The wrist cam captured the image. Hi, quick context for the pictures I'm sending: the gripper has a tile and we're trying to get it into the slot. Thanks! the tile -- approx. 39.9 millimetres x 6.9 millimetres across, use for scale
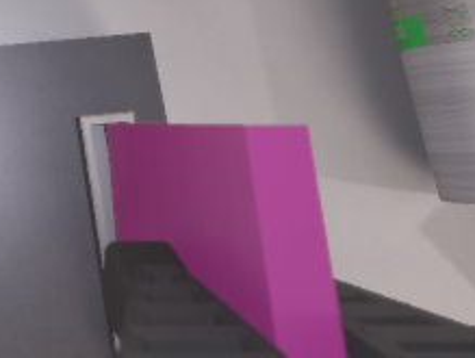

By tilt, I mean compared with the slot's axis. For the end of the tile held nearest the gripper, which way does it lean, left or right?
right
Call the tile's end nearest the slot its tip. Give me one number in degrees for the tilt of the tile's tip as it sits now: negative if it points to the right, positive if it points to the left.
+3.2°
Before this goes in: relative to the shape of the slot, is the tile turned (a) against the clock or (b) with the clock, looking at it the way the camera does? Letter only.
b
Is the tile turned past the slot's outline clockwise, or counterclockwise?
clockwise
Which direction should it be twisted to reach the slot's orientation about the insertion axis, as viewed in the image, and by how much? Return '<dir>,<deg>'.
counterclockwise,4.6
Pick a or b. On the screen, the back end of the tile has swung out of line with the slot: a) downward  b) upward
a
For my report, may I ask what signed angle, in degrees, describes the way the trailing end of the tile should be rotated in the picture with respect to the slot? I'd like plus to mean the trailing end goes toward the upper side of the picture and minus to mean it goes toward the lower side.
+1.6°
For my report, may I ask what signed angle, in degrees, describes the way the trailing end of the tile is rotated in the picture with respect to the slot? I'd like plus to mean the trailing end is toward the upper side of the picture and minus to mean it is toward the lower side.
-1.6°
